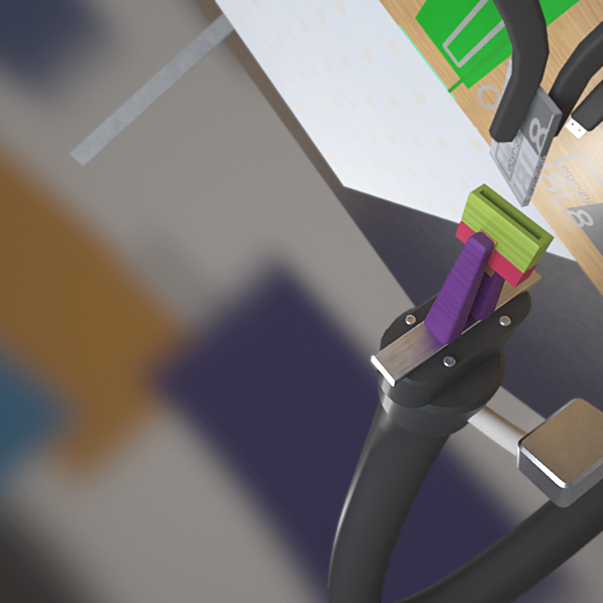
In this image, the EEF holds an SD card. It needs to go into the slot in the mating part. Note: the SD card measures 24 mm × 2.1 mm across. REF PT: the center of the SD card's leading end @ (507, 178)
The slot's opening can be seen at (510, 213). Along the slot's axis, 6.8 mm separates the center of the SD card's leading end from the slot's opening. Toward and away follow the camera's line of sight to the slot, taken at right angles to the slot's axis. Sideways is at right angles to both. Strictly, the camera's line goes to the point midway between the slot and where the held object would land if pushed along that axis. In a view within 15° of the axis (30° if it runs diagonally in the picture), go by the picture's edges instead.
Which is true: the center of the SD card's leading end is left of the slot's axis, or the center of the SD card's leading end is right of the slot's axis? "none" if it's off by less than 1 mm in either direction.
left

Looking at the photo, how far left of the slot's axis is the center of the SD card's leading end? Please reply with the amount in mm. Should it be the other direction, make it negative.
4.8

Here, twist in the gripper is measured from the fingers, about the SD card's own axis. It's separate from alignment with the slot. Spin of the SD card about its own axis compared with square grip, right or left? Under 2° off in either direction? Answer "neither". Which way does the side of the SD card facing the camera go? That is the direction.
right

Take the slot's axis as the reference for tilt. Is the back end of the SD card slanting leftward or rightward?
It slants leftward.

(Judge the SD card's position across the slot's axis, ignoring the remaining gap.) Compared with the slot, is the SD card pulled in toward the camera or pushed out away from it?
Pushed out

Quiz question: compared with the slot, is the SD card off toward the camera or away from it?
Away from it

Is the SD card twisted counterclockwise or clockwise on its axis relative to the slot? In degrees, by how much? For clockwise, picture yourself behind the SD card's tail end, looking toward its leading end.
23.0° clockwise
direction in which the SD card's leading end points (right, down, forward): [0.19, 0.47, 0.86]
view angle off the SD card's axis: 44.8°
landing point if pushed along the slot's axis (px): (501, 194)
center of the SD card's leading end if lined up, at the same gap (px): (517, 198)
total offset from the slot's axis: 8.1 mm
